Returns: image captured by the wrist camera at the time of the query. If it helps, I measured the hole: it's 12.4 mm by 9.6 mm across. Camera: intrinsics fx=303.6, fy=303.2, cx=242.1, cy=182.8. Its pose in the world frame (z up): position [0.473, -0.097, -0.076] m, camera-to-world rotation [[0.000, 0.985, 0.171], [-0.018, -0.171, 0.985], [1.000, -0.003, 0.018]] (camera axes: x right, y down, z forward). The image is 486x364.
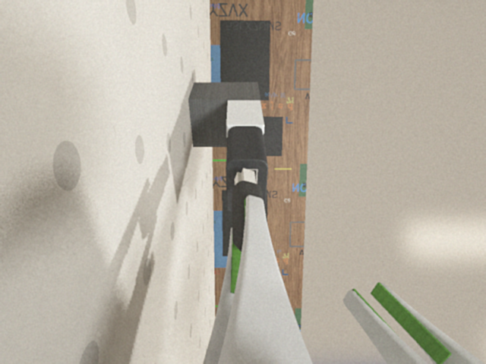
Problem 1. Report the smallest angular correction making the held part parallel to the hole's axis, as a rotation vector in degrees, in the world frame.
[1, 1, 5]
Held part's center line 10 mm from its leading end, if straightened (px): (245, 188)

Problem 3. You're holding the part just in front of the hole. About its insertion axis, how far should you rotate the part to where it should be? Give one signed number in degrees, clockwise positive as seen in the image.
-19°

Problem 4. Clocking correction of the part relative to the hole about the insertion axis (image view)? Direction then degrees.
CCW 19 deg
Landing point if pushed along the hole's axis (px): (245, 172)
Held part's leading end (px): (245, 178)

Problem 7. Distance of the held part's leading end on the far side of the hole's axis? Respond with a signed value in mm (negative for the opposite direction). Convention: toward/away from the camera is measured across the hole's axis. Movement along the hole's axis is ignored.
-5.1

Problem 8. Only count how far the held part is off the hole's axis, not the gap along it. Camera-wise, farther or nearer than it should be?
Nearer
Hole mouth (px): (249, 178)

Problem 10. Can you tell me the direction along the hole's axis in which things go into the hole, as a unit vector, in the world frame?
[-0.45, 0.89, 0.00]

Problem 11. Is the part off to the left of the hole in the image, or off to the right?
It's off to the left.

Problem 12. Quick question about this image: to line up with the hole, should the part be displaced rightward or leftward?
It should be displaced rightward.
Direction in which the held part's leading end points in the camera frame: [-0.04, -0.52, 0.85]

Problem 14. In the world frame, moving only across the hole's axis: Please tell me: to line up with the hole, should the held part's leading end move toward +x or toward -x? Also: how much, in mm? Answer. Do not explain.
4.4 mm +x
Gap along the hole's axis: 5.9 mm

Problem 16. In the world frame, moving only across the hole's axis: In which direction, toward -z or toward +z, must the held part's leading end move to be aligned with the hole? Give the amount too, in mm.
2.9 mm +z

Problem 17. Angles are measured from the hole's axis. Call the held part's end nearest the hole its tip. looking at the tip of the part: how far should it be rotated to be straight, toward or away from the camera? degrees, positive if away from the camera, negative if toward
-5°
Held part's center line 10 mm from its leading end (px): (246, 187)
